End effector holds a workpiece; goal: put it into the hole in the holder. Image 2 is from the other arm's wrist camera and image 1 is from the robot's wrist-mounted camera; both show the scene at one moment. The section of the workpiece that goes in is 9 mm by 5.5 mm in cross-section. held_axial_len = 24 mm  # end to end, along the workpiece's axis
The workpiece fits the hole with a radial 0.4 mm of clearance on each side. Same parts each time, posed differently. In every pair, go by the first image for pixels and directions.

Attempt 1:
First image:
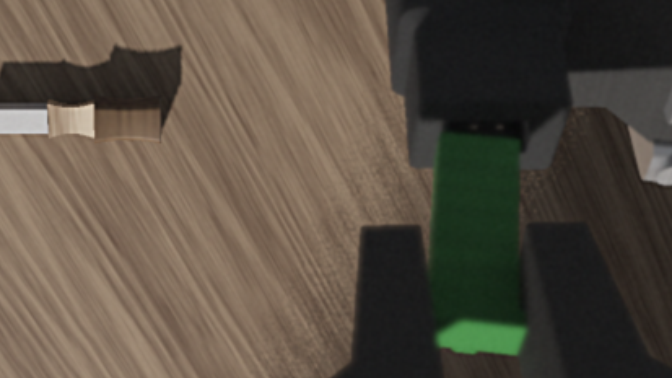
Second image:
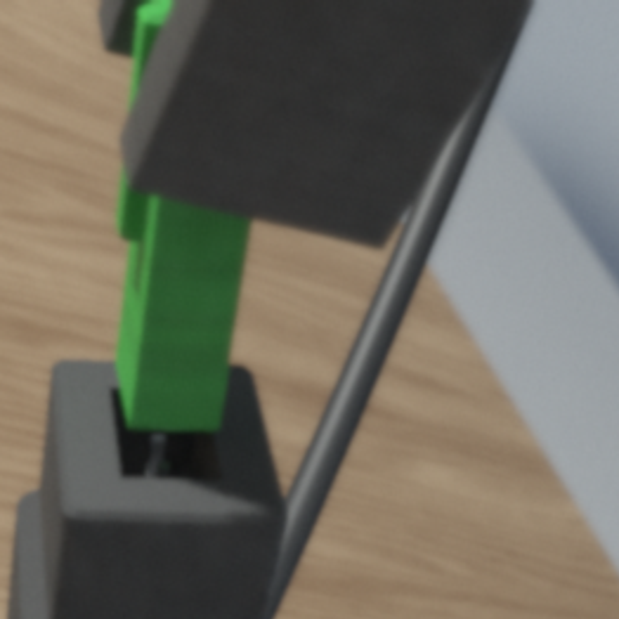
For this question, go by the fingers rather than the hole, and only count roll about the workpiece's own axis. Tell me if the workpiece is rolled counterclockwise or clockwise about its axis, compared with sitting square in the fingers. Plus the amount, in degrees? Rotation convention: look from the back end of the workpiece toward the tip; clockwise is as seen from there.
0°
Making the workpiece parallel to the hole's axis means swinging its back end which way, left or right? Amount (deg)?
Right, 7°
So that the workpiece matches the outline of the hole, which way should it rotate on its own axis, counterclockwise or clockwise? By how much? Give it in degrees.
Clockwise, 1°

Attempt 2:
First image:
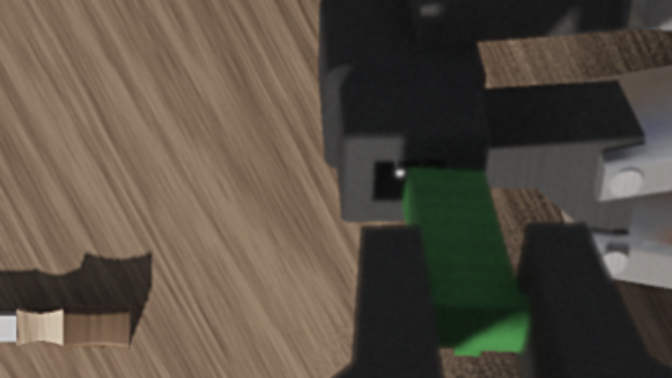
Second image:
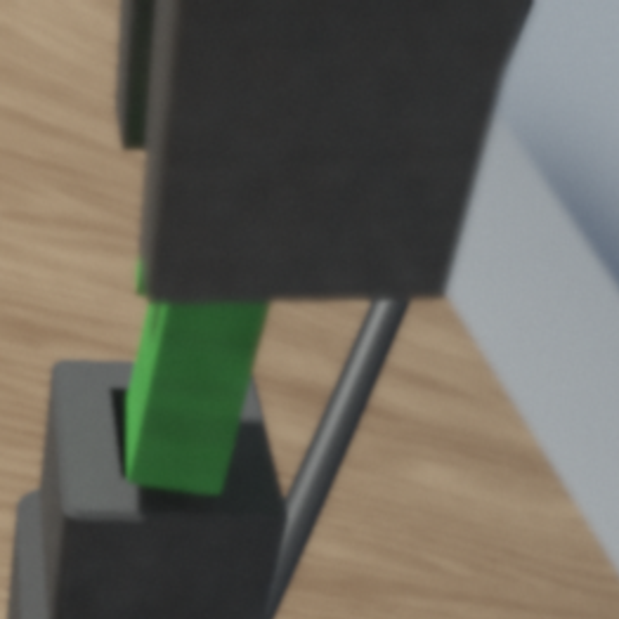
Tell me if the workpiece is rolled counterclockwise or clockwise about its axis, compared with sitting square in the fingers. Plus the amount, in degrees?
Clockwise, 5°
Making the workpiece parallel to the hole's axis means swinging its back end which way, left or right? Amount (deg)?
Left, 1°
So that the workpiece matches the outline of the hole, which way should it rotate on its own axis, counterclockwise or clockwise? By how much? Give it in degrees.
Counterclockwise, 5°
